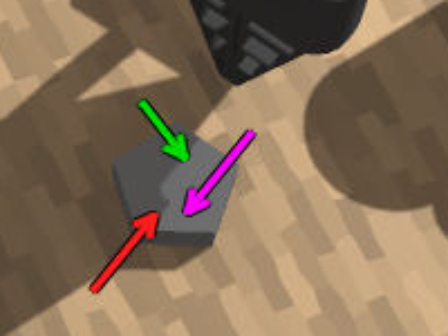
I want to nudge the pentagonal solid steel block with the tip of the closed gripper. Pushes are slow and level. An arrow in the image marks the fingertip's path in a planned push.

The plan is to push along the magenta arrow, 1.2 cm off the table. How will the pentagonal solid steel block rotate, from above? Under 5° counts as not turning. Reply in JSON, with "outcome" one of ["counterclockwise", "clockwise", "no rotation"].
{"outcome": "clockwise"}
